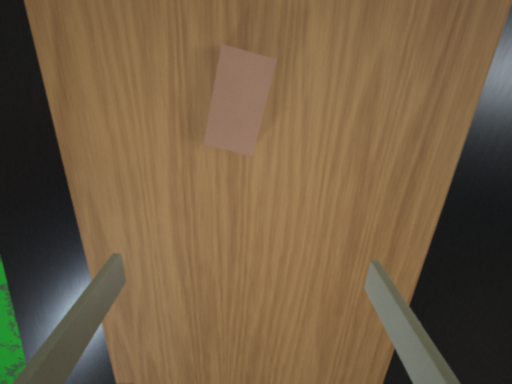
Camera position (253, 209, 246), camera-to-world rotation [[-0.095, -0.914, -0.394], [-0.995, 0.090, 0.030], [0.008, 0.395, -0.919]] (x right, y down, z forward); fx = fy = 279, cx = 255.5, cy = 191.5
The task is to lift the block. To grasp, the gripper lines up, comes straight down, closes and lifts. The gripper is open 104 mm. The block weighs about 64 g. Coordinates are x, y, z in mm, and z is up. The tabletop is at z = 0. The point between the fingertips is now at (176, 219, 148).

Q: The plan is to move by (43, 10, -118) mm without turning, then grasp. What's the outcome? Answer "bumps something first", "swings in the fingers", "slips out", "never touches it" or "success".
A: never touches it

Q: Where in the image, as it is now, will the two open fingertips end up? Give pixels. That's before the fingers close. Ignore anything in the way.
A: (162, 121) and (299, 126)

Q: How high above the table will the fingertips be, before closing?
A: 30 mm
